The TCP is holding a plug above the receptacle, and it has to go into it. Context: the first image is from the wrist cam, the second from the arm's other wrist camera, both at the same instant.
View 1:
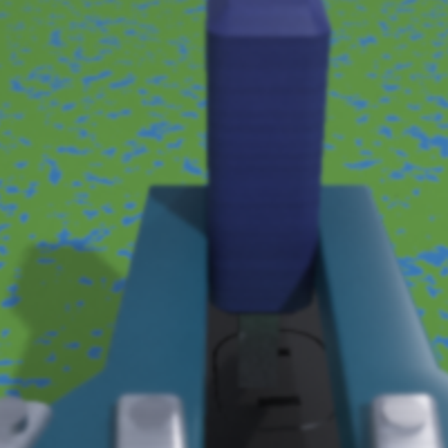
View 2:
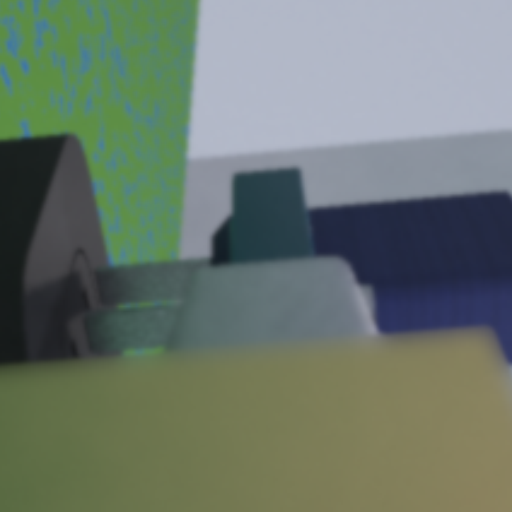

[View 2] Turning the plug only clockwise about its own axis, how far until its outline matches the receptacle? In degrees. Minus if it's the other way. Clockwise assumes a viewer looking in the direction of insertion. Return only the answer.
-4

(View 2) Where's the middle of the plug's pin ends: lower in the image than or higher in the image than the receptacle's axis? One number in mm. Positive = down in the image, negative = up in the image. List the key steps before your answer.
Tip at (92,308), receptacle at (83,334)
Gap along the axis ≈ 1.7 mm
Pushed straight in, it lands at (81,309)
Its miss has a component of 25.0 px up in the image
Scale that way ≈ 6.73 px/mm
Offset = 25.0 / 6.73 = 3.7 mm
Answer: -3.7

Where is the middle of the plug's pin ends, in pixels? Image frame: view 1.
(256,361)

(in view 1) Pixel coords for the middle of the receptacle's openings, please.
(274,376)

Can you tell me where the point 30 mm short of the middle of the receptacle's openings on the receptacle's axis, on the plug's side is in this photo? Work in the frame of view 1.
(280,227)

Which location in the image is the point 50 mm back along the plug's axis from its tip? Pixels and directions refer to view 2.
(432,280)

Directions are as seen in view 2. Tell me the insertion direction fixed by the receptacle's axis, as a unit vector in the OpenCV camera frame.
[-1.00, 0.08, 0.05]

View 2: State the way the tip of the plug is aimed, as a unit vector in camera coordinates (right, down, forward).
[-1.00, 0.08, 0.05]

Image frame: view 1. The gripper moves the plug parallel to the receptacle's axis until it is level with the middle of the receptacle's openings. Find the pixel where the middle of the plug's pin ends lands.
(256,368)
